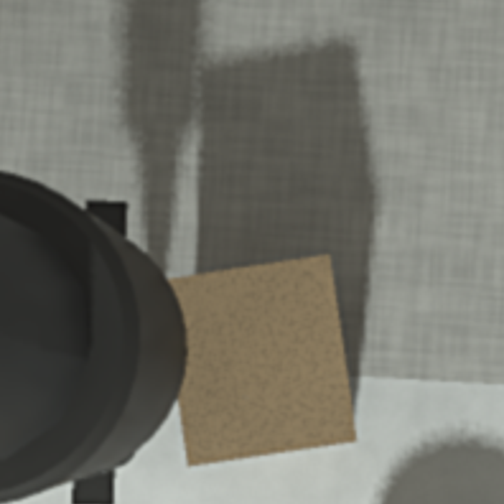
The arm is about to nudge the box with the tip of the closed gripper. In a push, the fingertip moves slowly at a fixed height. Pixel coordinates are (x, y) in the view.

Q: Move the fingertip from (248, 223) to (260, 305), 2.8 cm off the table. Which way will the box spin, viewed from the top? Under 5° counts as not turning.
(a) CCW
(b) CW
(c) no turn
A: c
